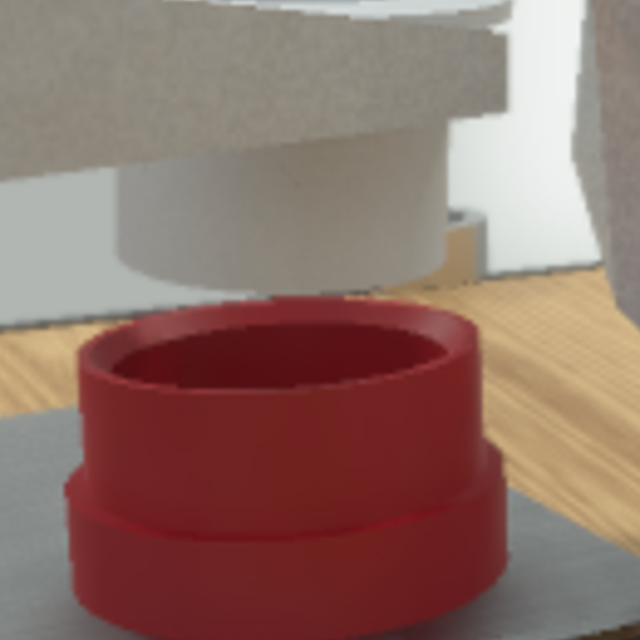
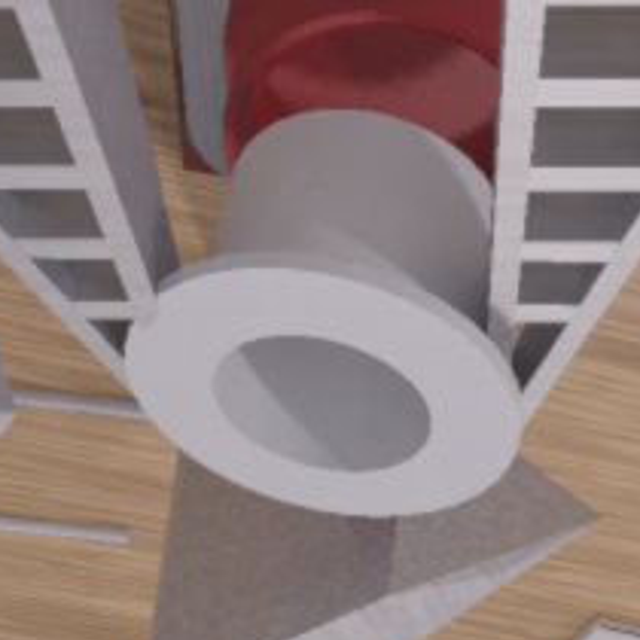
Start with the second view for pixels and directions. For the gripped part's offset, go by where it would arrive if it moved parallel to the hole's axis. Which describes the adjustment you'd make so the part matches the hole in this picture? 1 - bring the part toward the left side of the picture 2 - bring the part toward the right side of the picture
2
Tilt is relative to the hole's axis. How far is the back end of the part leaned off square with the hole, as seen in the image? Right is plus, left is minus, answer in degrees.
-4.2°
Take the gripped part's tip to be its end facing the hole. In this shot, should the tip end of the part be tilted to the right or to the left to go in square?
It should be tilted to the left.
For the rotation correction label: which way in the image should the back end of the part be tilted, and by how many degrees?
Right, 4.2°
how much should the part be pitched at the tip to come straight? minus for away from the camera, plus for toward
-2.5°
